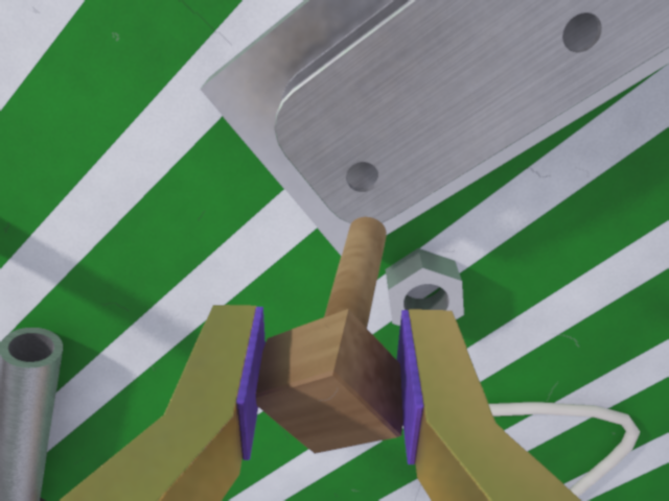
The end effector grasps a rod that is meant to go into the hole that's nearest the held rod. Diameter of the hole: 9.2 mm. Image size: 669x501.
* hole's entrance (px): (362, 177)
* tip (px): (367, 231)
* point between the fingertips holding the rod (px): (331, 335)
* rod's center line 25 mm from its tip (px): (348, 309)
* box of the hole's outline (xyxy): [345, 161, 379, 192]
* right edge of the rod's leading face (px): (386, 232)
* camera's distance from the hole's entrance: 15.9 cm
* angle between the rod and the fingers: 15 degrees
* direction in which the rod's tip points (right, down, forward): [0.20, -0.66, 0.72]
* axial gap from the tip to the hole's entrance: 27.9 mm
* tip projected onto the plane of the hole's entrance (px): (363, 182)
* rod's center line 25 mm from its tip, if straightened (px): (372, 293)
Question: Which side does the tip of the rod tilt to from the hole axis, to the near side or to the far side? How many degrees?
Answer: 10 degrees to the near side
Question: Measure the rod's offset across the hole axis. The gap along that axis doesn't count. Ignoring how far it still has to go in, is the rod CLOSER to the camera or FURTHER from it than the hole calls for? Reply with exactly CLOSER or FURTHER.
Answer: FURTHER
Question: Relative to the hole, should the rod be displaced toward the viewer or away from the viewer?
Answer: Toward the viewer
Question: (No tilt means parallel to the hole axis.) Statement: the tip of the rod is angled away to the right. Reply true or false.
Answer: true
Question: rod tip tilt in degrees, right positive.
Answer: 12
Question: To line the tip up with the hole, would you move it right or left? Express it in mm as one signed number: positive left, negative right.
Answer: +0.3
